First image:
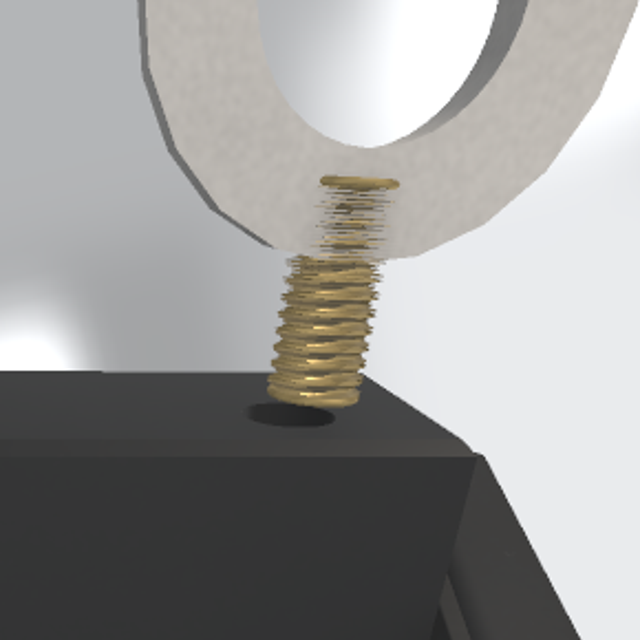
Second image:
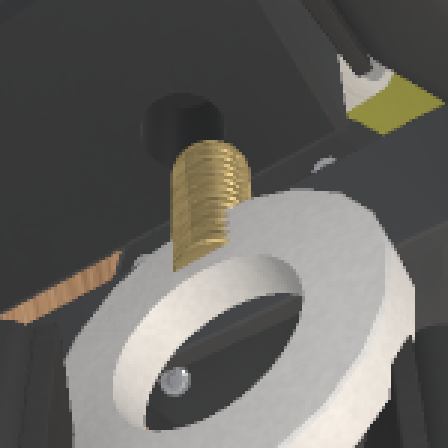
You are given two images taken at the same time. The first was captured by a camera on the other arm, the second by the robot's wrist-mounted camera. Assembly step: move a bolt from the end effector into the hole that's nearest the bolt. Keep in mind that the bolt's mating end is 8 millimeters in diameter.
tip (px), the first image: (311,397)
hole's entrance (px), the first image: (288,414)
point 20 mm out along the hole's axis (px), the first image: (323,156)
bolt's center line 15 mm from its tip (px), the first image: (347,195)
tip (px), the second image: (211,175)
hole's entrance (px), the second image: (183,132)
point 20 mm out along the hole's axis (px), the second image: (182,264)
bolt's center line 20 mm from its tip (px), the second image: (216,303)
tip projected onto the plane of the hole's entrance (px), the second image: (210,160)
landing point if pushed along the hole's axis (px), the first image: (307,426)
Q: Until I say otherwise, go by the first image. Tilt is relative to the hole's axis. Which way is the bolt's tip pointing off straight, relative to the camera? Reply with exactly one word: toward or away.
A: toward
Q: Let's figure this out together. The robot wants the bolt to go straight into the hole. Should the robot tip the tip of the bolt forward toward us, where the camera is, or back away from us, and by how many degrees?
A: Back away from us, 2 degrees.
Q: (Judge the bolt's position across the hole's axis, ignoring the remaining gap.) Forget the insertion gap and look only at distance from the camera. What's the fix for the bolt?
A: Move it away from the camera.
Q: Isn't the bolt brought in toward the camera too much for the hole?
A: Yes
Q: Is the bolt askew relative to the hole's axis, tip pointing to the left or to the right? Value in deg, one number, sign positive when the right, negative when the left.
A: -2
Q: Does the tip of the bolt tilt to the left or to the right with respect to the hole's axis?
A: left
